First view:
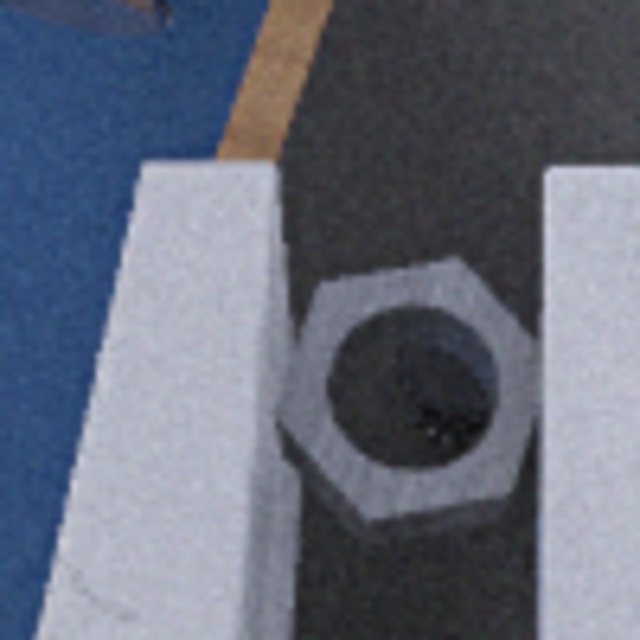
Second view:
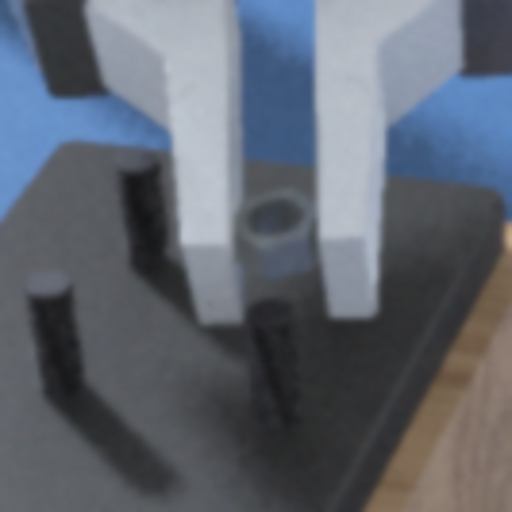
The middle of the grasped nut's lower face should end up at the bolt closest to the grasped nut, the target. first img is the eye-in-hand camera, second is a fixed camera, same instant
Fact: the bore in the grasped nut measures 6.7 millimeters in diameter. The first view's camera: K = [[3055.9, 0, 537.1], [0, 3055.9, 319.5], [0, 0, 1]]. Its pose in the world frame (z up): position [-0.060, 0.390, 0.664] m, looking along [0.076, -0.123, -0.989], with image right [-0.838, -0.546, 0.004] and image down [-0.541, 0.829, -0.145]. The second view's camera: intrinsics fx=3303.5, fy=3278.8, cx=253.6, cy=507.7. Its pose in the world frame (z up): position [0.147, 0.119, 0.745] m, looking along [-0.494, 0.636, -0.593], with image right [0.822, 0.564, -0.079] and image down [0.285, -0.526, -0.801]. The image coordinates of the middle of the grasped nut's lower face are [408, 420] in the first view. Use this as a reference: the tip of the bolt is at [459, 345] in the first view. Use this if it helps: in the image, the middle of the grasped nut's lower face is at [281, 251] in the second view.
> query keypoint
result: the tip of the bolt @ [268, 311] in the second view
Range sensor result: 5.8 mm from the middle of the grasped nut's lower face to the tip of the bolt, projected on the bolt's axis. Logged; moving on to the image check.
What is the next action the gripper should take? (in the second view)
Tilt the grasped nut's tail end 5 deg right and 8 deg to the far side, pivoting on its lower end. Move the grasped nut 2.2 mm left and 3.7 mm to the near side. Then guide it straight on.
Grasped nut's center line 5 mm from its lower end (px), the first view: [413, 388]
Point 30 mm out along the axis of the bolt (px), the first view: [439, 219]
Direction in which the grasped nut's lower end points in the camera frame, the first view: [-0.08, 0.28, 0.96]
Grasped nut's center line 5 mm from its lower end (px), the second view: [275, 218]
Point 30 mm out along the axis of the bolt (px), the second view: [247, 86]
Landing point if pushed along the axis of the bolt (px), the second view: [285, 292]
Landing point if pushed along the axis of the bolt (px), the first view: [413, 435]
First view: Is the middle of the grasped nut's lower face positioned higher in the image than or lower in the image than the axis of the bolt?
Lower
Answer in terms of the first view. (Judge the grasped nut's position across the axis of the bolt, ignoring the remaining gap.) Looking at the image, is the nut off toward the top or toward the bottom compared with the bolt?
It's off toward the bottom of the image.
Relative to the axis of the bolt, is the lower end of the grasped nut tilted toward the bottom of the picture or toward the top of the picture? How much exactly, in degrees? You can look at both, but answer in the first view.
Down, 8 deg
